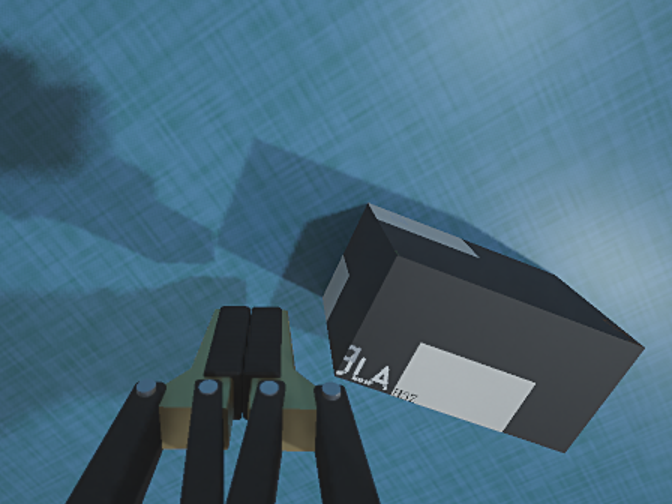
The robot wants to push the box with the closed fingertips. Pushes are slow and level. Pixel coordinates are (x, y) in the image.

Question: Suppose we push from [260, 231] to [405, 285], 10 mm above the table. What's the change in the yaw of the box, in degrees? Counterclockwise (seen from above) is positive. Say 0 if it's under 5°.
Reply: 0

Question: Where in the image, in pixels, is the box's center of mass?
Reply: [459, 318]

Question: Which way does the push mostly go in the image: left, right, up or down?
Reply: right
